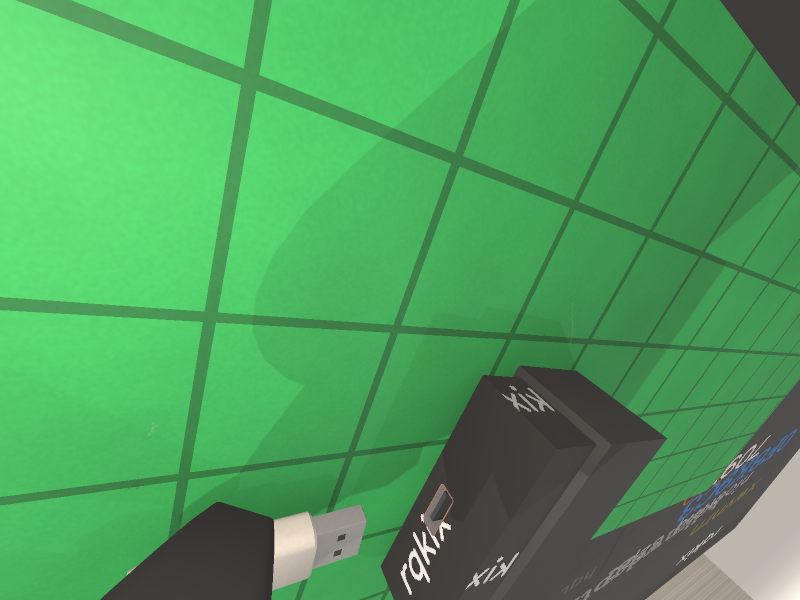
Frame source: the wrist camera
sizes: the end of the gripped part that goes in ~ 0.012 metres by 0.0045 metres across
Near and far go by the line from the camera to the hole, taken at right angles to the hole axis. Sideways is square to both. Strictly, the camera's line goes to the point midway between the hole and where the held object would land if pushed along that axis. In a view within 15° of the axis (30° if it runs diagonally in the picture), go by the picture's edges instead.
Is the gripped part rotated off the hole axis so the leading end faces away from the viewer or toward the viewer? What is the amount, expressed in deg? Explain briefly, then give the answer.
If it were straight, the gripped part would be seen about 61° from end-on
It's seen about 70° from end-on
Its tail end leans 70 - 61 = 9° away from the viewer, so its leading end points toward the viewer
Answer: 9° toward

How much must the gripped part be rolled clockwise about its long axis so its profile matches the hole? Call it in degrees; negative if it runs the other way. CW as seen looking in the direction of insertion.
1

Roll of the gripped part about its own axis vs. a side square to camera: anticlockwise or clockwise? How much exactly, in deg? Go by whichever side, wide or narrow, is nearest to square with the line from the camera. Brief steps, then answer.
Across its leading end, its midline runs from (356, 520) to (362, 538)
Square to the camera, that would run from (357, 518) to (361, 540)
So it's rolled about 31° anticlockwise
Answer: 31° anticlockwise

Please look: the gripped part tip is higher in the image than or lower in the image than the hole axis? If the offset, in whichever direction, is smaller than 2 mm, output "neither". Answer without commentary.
neither

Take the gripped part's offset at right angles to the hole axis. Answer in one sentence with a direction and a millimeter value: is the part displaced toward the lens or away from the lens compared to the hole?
It is displaced 4.8 mm away from the lens.

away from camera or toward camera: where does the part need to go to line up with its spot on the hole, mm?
toward camera, 4.8 mm

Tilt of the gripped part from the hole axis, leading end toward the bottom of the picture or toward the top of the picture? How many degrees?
4° up
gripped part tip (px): (359, 529)
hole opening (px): (437, 509)
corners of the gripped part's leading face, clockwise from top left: (360, 503), (367, 520), (358, 554), (351, 537)
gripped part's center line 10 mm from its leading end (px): (318, 541)
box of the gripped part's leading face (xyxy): [351, 503, 367, 554]
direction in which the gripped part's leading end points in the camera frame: [0.87, 0.02, 0.49]
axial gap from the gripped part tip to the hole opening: 20.8 mm
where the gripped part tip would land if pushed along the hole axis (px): (427, 515)
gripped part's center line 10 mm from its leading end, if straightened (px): (320, 537)
